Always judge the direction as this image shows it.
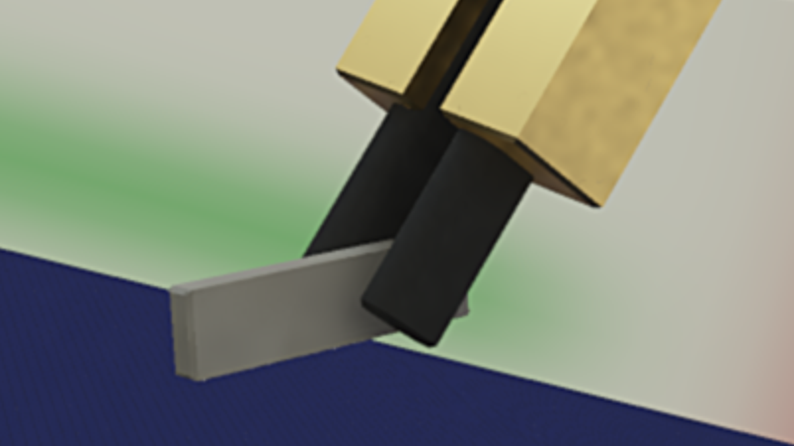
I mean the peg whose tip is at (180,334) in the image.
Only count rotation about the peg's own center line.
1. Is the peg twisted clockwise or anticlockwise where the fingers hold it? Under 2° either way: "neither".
Anticlockwise
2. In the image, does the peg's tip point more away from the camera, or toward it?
Toward
